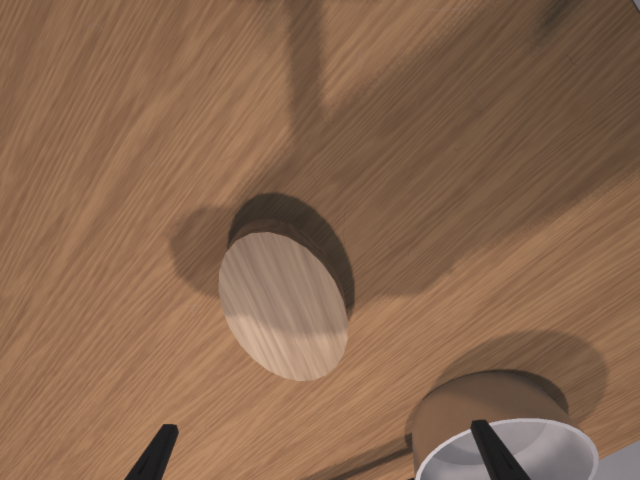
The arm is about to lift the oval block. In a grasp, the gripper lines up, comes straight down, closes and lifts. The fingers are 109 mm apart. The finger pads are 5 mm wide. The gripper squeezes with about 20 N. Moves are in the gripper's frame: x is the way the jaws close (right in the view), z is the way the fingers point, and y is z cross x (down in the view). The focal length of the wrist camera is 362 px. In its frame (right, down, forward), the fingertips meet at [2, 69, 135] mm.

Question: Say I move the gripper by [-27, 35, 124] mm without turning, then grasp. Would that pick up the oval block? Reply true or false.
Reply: true
